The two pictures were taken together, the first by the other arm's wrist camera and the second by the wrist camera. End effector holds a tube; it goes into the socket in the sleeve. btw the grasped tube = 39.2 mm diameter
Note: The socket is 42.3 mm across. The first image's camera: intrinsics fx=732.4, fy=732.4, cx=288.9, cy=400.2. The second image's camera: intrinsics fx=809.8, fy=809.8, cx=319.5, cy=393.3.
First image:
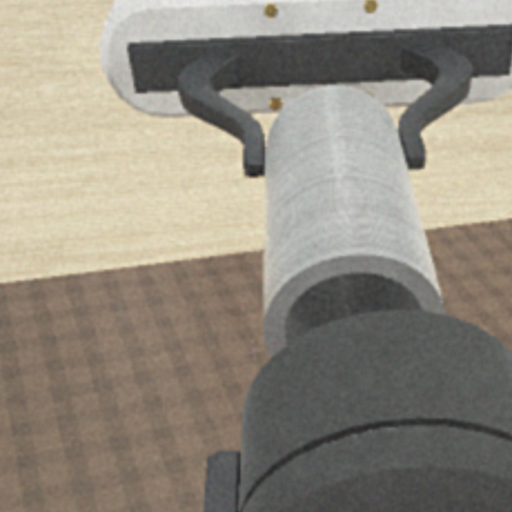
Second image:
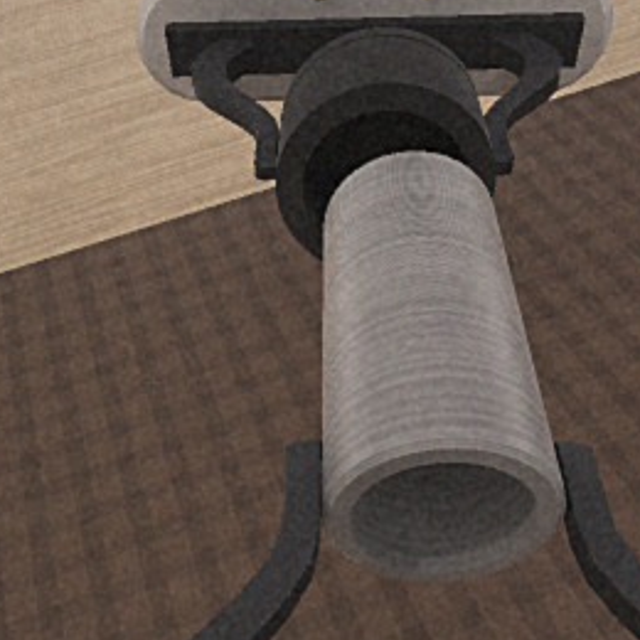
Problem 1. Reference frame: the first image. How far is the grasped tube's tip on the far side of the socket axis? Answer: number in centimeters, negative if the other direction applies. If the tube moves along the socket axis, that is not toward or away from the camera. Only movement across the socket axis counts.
-0.45
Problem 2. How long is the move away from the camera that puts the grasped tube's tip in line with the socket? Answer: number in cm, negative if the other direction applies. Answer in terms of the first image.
+0.45
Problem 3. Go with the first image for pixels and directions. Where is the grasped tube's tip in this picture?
[354, 330]
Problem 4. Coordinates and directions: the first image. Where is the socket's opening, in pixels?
[383, 421]
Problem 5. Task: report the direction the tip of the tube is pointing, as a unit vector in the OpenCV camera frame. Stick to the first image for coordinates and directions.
[0.02, 0.71, -0.70]
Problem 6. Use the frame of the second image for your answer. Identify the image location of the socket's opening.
[385, 188]
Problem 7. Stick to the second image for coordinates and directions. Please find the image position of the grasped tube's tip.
[408, 228]
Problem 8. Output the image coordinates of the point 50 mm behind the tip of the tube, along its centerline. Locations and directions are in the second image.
[426, 382]
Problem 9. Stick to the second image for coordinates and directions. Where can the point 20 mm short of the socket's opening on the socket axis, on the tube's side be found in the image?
[389, 234]
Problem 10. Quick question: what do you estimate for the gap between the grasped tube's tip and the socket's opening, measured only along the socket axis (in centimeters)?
2.31 cm
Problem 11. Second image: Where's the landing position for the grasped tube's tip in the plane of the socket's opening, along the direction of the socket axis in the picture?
[402, 175]
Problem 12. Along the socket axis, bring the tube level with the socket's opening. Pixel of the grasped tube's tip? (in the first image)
[363, 408]
